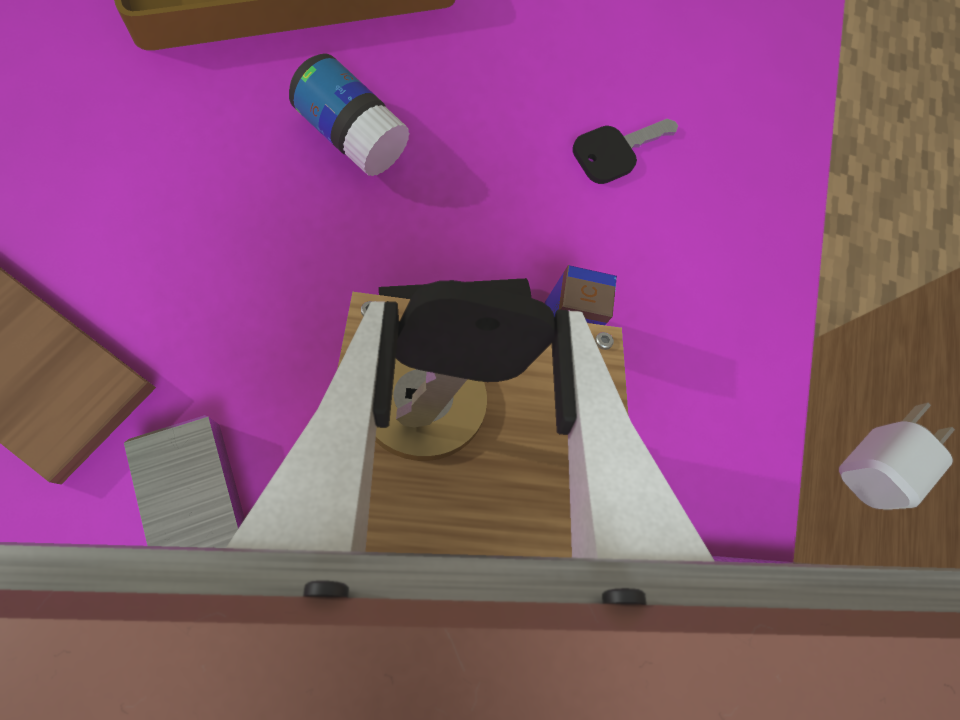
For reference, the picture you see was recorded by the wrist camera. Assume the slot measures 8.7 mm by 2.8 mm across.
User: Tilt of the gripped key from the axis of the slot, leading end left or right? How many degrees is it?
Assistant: left, 12.4°
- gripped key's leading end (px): (409, 421)
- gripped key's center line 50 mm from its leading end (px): (491, 310)
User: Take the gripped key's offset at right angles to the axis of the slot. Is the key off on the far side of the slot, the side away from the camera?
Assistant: No
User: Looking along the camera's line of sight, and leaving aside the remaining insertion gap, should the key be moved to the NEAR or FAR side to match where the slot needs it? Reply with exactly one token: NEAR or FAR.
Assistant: FAR
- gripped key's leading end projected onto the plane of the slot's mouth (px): (408, 424)
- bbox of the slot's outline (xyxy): [404, 387, 442, 402]
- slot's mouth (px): (423, 395)
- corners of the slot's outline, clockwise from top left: (406, 387), (442, 392), (441, 402), (404, 398)
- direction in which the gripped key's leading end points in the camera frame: [-0.36, 0.44, 0.82]
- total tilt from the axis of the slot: 12.4°
